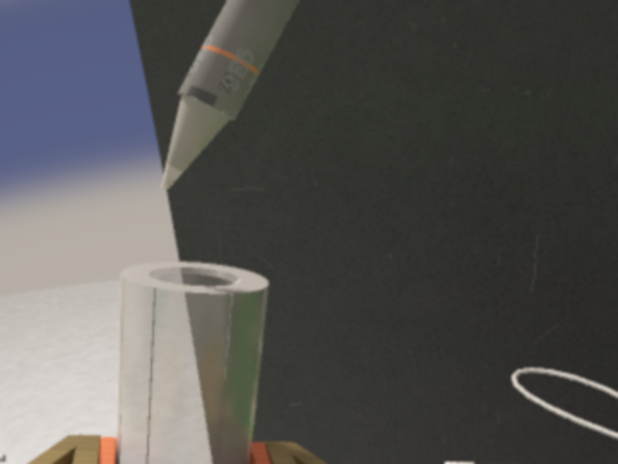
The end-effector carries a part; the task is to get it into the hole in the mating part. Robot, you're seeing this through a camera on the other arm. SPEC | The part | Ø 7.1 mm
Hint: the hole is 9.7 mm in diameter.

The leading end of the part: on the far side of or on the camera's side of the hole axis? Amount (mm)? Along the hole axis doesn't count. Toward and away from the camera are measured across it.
camera's side, 1.6 mm
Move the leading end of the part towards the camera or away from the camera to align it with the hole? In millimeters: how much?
away, 1.6 mm
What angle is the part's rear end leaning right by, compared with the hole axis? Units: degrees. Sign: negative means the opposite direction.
23
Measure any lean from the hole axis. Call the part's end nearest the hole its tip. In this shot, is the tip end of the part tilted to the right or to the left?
It's tilted to the left.
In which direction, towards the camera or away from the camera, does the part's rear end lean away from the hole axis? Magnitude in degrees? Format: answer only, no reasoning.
away, 4°
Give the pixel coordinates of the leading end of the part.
[164, 188]
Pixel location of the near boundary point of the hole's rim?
[195, 284]
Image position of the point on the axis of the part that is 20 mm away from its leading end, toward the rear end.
[241, 40]
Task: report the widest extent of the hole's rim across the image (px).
80 px
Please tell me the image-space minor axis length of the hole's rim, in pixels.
16 px
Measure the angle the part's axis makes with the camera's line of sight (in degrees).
88°
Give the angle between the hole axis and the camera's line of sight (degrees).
78°
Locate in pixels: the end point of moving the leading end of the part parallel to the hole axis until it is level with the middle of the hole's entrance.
[160, 276]
